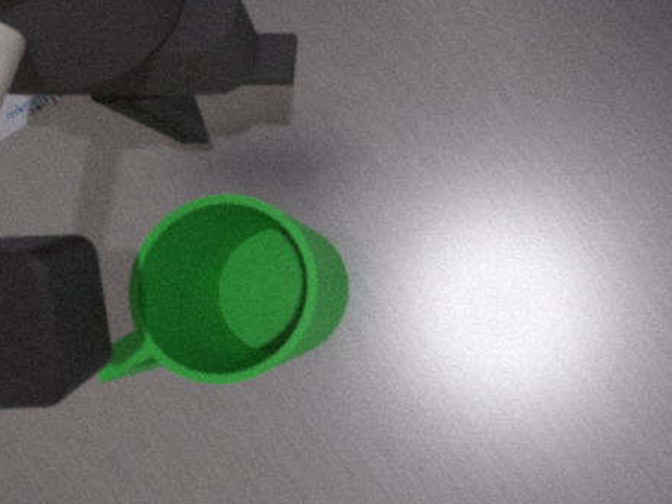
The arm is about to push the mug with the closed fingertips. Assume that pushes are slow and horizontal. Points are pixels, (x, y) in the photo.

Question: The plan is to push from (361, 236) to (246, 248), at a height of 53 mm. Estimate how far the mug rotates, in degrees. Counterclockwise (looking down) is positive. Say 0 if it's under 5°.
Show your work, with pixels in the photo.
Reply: In the photo, it goes mostly left.
The center of mass is at (249, 295). Projected to the push's height, it's at (236, 295).
The push's line passes above the center of mass.
Pushing left, above the center of mass, turns it counterclockwise.
Answer: 31
